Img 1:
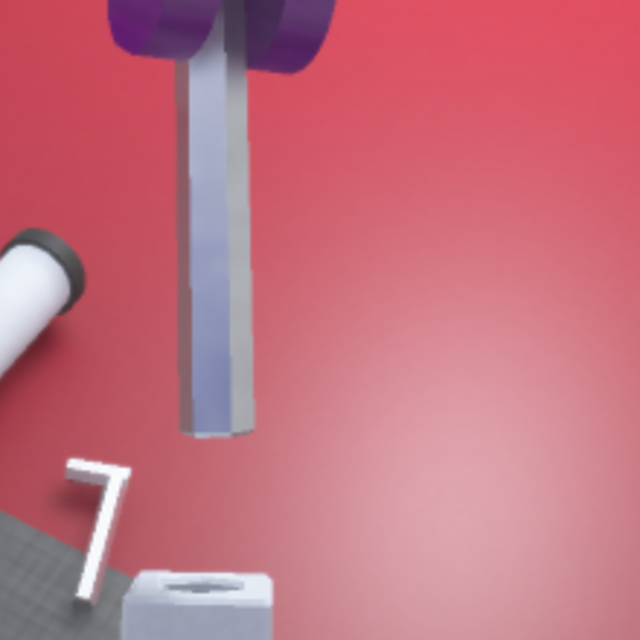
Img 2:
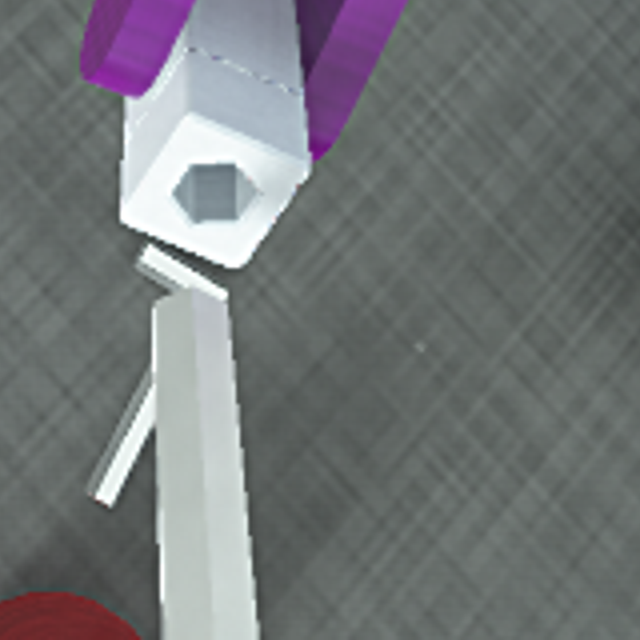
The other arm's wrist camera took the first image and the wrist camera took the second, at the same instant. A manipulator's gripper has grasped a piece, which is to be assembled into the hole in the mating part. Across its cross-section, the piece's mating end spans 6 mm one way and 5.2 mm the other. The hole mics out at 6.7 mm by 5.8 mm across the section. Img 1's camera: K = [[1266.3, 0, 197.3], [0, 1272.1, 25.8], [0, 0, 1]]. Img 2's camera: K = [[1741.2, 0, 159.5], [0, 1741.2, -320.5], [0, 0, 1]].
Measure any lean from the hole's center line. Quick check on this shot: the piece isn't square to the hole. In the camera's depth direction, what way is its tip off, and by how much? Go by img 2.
Away from the camera, 2°
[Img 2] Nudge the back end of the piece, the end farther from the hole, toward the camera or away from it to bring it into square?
Away from it
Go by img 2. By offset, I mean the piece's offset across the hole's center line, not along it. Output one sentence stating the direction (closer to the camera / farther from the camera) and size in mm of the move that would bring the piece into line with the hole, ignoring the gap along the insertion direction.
Move it 1.4 mm closer to the camera.
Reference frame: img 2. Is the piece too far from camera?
Yes
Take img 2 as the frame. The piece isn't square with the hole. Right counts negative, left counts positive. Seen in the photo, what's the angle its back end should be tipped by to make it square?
3°
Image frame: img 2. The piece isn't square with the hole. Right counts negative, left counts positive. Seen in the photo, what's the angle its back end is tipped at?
-3°
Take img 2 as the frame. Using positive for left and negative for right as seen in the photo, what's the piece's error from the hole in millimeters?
+1.9 mm
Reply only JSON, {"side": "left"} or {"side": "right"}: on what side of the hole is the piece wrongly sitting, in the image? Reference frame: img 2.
{"side": "left"}
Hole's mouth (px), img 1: [200, 584]
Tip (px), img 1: [216, 434]
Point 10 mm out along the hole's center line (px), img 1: [202, 444]
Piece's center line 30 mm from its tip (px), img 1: [210, 59]
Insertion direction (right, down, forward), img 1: [-0.01, 0.97, -0.25]
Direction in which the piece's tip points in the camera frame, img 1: [0.01, 0.98, -0.21]
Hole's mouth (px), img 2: [214, 196]
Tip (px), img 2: [189, 315]
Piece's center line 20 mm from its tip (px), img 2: [204, 555]
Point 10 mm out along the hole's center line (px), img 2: [216, 293]
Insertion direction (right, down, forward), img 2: [0.02, -0.42, 0.91]
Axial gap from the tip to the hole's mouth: 10.6 mm
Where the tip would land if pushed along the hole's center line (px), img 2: [189, 211]
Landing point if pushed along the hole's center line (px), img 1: [215, 580]
